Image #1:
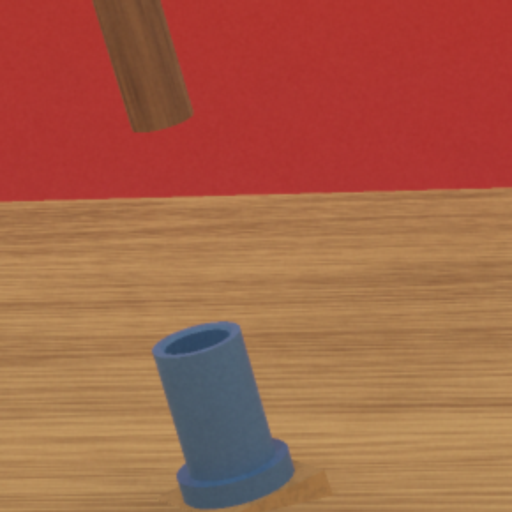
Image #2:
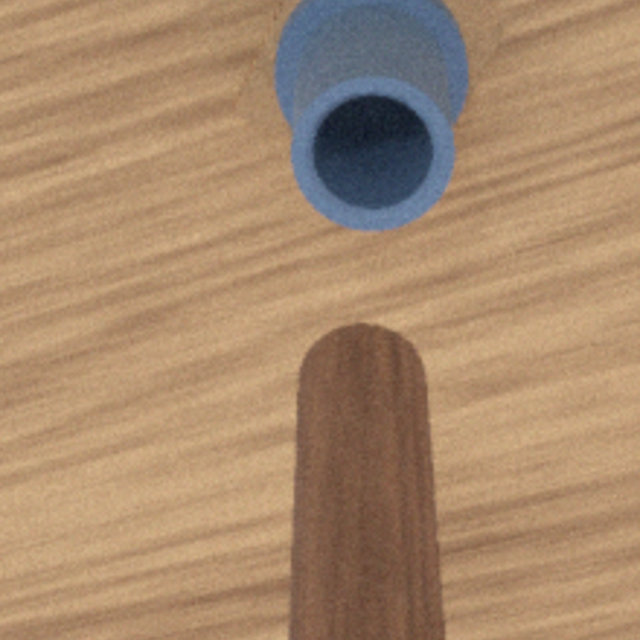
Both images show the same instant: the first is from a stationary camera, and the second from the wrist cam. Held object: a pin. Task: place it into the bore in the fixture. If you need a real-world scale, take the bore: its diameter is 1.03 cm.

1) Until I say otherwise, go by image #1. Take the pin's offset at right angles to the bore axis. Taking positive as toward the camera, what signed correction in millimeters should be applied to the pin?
+3.9 mm

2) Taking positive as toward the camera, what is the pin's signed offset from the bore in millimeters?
-3.9 mm

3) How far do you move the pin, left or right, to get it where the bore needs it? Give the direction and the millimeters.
4.4 mm left

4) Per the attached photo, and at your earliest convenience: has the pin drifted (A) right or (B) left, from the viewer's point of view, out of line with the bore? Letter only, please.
A
